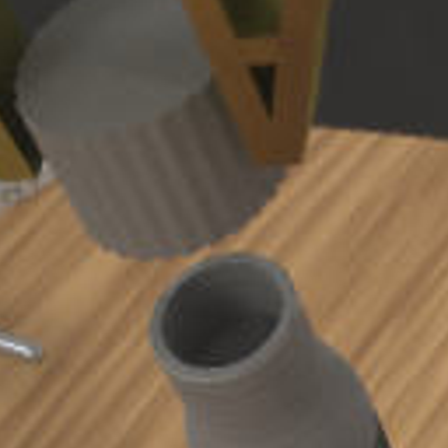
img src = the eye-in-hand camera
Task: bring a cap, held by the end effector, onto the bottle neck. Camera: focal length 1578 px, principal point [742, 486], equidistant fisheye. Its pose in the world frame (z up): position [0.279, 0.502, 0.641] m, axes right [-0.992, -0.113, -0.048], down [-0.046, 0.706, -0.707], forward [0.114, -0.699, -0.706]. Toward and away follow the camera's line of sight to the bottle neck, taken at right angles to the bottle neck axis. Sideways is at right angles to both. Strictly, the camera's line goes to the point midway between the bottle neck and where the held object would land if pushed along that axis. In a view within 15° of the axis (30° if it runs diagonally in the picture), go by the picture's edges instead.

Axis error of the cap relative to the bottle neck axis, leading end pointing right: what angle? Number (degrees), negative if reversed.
0
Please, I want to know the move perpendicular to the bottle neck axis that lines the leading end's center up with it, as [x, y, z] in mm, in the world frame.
[2.9, 1.0, -0.1]
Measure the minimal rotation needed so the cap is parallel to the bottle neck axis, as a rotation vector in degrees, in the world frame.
[-2, -2, 0]
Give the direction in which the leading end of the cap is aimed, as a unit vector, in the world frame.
[0.02, -0.24, -0.97]
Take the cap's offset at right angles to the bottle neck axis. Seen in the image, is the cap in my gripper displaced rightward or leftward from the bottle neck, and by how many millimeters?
Rightward, 2.9 mm
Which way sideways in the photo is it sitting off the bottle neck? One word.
right
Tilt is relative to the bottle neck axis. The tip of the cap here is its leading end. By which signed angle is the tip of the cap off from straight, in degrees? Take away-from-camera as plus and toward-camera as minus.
-3°
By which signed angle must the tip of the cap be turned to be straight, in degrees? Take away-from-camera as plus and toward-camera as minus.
+3°
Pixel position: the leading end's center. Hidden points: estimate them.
[183, 172]
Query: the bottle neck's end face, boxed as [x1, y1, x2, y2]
[147, 250, 296, 380]
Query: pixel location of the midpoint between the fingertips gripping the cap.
[153, 139]
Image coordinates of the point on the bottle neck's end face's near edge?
[248, 369]
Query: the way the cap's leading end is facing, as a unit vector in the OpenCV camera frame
[0.05, 0.51, 0.86]
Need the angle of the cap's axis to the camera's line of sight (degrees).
48°
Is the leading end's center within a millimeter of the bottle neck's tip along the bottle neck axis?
no
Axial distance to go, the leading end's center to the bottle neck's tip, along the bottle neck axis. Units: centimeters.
2.40 cm
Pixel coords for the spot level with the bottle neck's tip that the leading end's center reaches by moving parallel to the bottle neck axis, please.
[246, 307]
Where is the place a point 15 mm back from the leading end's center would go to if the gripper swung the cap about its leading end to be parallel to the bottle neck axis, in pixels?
[137, 71]
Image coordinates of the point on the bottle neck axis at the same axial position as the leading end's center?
[155, 179]
